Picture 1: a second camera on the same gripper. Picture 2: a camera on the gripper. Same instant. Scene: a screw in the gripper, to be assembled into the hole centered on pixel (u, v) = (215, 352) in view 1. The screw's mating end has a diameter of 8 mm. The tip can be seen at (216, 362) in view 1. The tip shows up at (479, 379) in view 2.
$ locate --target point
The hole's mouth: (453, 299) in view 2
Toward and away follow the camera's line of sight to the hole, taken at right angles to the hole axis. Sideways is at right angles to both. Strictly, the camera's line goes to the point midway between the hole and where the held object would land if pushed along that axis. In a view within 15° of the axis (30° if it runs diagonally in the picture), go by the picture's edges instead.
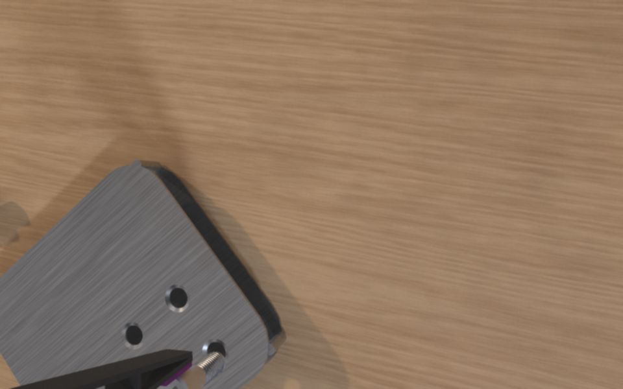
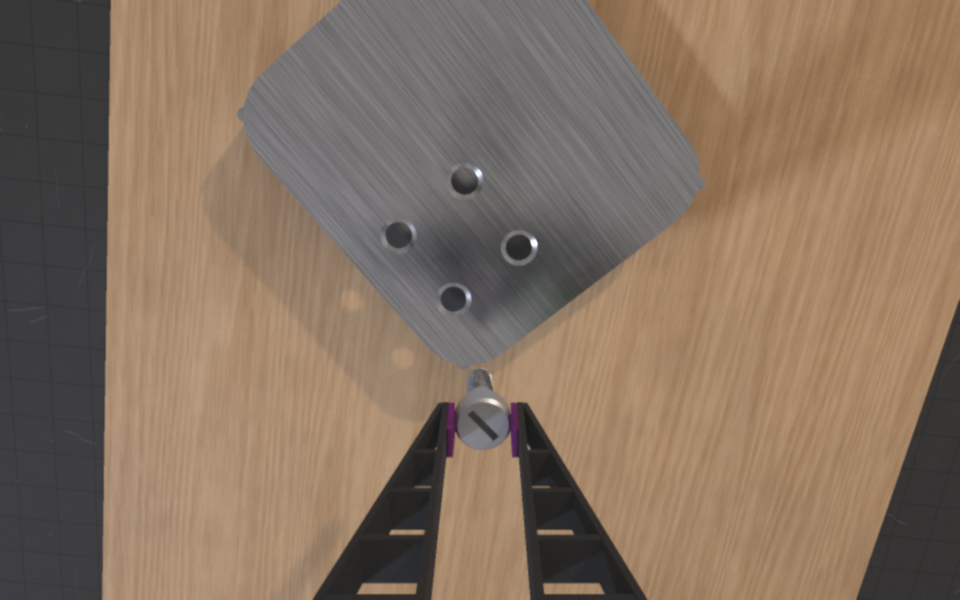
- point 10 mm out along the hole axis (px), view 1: (204, 361)
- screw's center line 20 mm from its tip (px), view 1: (187, 383)
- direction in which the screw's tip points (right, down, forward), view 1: [0.24, 0.04, 0.97]
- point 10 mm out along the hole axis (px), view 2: (452, 308)
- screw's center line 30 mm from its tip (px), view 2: (482, 422)
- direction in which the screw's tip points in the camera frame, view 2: [-0.04, -0.26, 0.96]
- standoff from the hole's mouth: 32.1 mm
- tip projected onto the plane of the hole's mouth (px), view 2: (480, 344)
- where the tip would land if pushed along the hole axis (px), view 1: (250, 334)
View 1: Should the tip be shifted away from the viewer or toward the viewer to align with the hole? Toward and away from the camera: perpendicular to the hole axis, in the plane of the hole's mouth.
away
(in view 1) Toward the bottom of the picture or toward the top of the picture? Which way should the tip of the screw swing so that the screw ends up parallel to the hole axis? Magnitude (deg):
up, 2 deg
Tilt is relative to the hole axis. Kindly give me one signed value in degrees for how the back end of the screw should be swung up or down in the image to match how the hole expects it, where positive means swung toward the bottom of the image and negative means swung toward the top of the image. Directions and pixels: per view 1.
+2°
